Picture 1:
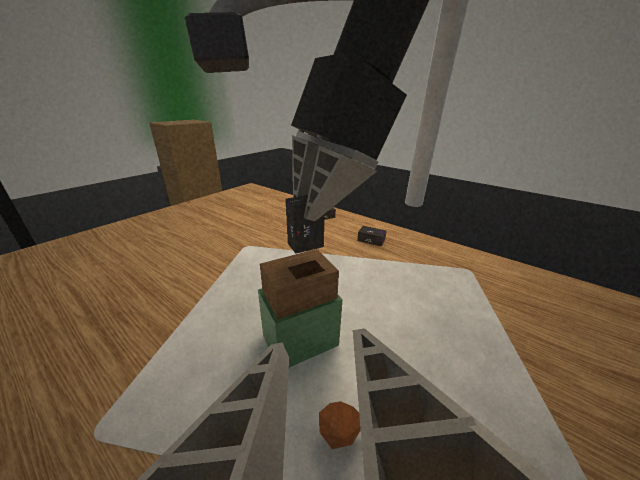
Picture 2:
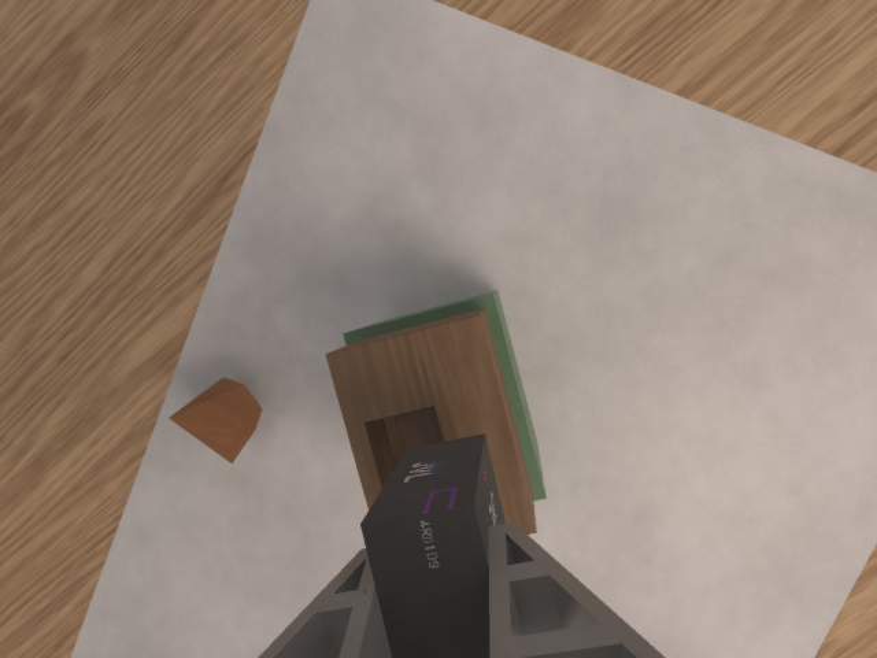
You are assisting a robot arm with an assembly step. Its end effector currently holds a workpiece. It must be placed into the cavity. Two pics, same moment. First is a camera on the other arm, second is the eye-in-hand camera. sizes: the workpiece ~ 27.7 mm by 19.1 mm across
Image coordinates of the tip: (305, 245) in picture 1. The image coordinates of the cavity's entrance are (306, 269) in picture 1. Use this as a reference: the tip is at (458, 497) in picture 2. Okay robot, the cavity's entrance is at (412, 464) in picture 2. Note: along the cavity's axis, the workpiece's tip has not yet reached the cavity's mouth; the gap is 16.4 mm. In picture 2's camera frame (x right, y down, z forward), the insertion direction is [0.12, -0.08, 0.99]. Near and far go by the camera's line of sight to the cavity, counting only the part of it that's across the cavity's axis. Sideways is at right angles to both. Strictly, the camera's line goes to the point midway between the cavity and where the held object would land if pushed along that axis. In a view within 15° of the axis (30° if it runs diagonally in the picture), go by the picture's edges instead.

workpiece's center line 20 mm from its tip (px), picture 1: (305, 225)
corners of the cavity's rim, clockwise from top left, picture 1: (287, 267), (315, 259), (325, 270), (296, 279)
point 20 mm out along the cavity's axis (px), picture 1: (306, 250)
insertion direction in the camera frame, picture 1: [-0.02, 0.88, 0.48]
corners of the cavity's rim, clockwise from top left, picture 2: (364, 422), (434, 405), (461, 507), (391, 522)
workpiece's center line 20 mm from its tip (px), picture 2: (450, 532)
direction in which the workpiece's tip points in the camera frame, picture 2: [0.11, -0.07, 0.99]
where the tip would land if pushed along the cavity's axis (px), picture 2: (464, 474)
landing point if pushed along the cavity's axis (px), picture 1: (305, 260)
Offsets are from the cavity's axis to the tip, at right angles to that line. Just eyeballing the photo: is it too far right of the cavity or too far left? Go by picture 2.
It's too far right.
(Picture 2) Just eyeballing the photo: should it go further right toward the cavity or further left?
It should go further left.
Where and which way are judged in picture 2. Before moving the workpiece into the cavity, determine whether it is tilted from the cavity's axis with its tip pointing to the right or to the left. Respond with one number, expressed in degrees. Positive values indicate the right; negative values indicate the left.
0
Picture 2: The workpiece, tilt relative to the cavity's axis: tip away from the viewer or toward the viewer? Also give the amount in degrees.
1° away
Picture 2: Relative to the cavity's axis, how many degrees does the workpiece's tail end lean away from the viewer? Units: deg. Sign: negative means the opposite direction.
-1
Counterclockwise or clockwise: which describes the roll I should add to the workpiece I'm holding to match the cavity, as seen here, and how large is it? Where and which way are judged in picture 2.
Counterclockwise, 2°.
